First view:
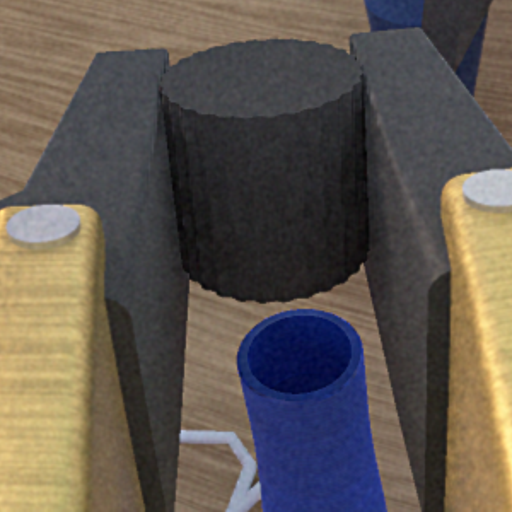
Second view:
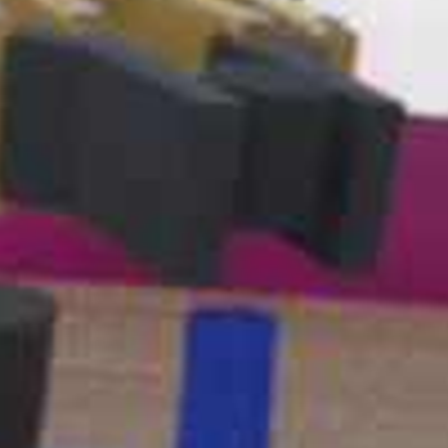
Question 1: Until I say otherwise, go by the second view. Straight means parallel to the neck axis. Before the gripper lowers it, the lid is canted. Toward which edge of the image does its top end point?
Right

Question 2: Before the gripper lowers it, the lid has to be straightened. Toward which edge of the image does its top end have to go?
Left

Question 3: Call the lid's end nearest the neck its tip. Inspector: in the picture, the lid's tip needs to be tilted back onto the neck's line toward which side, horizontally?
Right

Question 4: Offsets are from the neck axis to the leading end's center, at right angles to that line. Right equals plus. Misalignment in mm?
1.4 mm

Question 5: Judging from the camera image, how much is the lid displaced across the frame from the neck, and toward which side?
1.4 mm toward the right

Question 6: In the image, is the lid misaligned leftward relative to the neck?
No

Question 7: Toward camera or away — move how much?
0.8 mm away from the camera.

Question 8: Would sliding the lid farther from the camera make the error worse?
No

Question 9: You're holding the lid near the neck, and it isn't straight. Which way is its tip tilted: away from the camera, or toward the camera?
away
